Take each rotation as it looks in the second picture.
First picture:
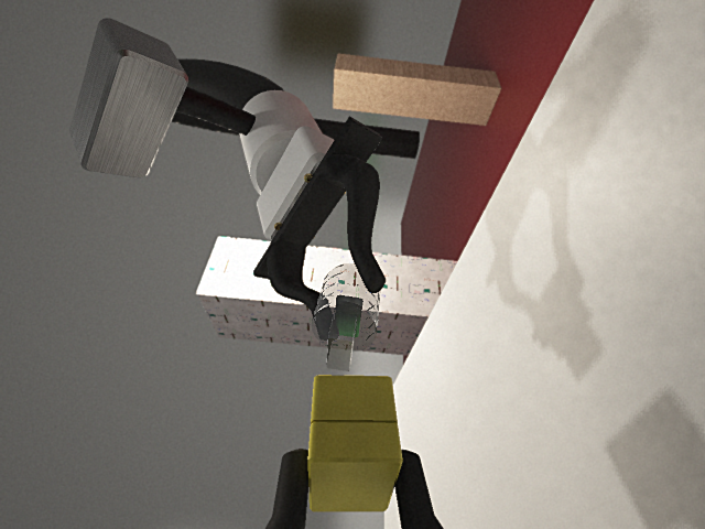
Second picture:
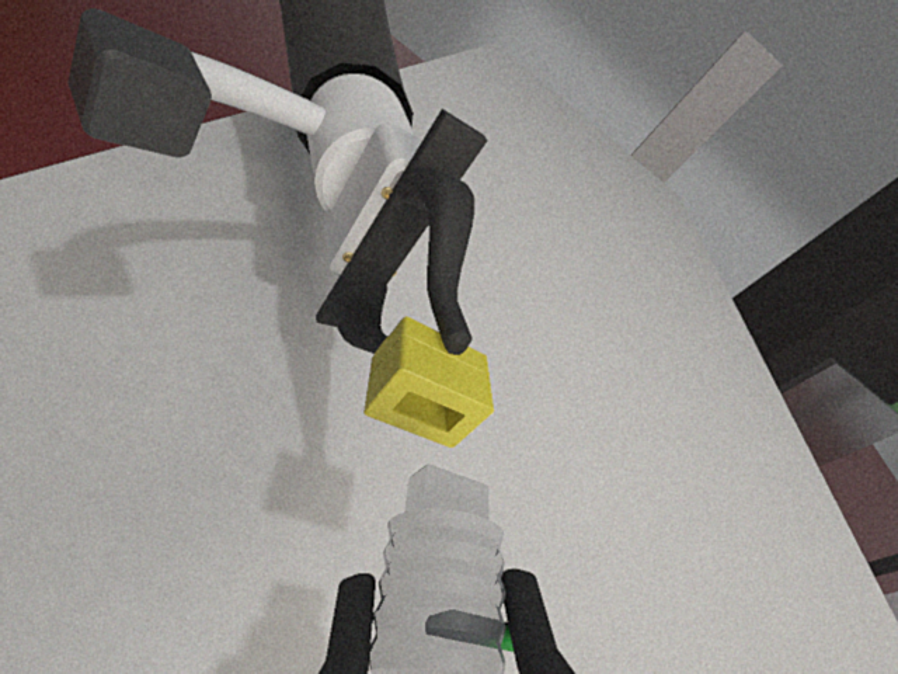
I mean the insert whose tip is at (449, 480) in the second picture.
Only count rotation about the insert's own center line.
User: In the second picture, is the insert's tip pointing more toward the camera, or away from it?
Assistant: Away

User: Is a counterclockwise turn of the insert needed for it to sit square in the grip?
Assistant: Yes

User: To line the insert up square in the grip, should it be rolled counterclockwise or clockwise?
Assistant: Counterclockwise
